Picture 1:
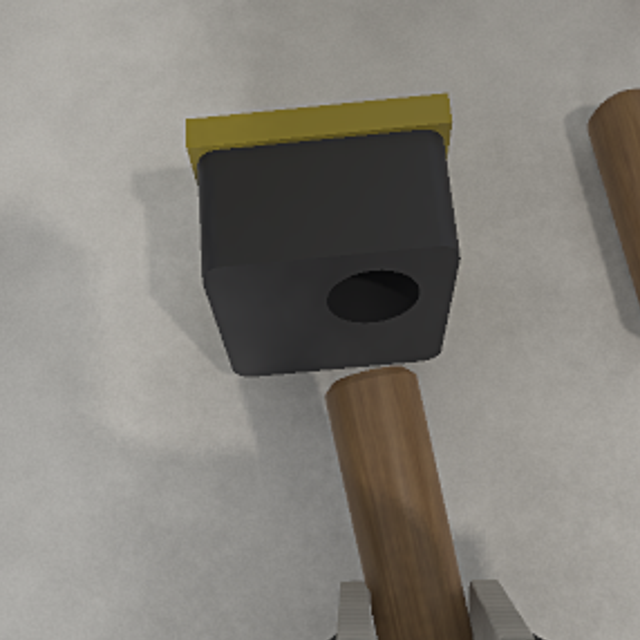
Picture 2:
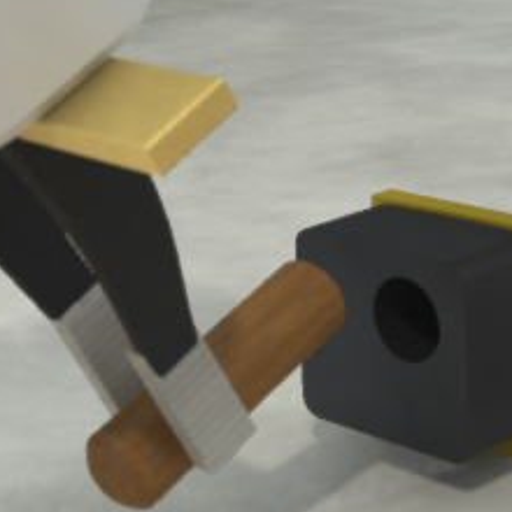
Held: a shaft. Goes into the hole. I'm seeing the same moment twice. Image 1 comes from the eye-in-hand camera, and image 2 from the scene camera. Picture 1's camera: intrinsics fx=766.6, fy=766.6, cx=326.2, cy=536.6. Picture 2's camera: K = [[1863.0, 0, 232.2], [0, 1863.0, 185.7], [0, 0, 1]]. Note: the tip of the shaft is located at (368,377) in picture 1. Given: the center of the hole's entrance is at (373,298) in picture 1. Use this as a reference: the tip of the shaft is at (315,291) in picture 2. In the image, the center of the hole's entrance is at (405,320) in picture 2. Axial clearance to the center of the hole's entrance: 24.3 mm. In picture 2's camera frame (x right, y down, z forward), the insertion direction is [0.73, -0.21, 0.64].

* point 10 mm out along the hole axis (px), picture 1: (377,340)
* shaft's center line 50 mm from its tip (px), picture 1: (424,634)
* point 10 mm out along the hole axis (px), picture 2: (375,332)
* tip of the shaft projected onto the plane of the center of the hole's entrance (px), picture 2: (392,264)
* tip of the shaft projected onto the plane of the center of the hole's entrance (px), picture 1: (356,265)

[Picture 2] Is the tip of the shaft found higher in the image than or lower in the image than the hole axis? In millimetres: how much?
higher, 13 mm

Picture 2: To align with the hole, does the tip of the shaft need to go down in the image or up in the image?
down

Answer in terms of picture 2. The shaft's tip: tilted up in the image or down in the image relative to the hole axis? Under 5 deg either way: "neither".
up

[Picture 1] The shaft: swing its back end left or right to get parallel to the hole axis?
left

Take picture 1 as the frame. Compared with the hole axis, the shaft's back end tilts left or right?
right
